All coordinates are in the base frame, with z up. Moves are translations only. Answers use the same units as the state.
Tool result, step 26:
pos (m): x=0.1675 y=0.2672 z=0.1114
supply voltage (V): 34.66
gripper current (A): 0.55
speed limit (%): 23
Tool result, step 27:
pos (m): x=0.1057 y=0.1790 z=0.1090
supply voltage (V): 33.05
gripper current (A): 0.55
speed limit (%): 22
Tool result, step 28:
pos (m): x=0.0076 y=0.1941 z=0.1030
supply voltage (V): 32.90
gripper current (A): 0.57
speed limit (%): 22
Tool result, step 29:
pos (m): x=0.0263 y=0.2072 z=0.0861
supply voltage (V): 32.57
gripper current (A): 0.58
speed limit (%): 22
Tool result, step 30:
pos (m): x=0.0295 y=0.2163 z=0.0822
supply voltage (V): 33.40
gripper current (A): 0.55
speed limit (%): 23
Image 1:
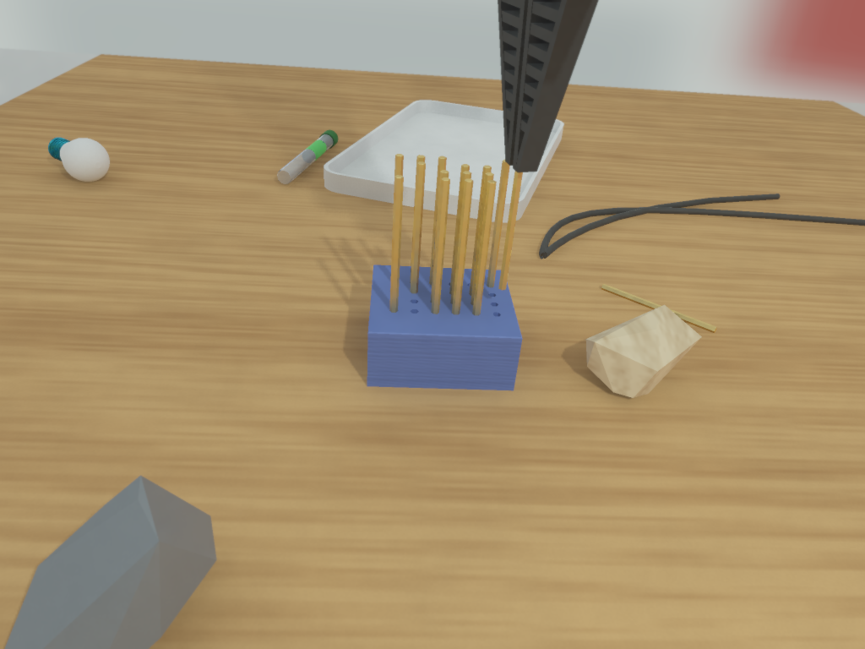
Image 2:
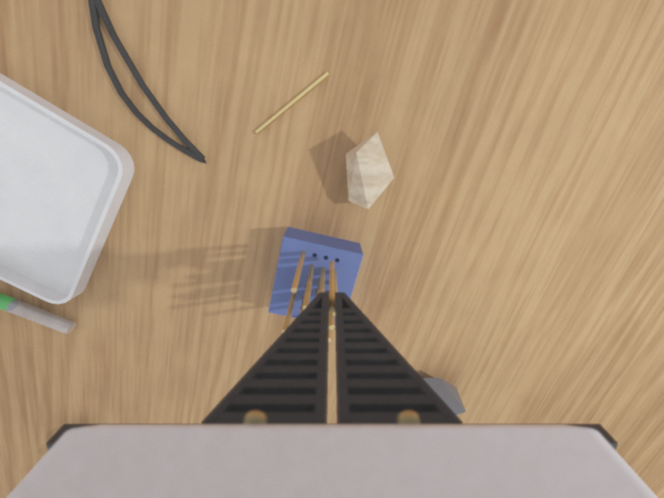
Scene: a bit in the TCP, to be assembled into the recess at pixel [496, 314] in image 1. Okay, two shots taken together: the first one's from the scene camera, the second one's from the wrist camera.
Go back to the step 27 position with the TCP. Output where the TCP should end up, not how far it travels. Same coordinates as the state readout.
x=0.1057 y=0.1790 z=0.1090
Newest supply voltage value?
33.40 V
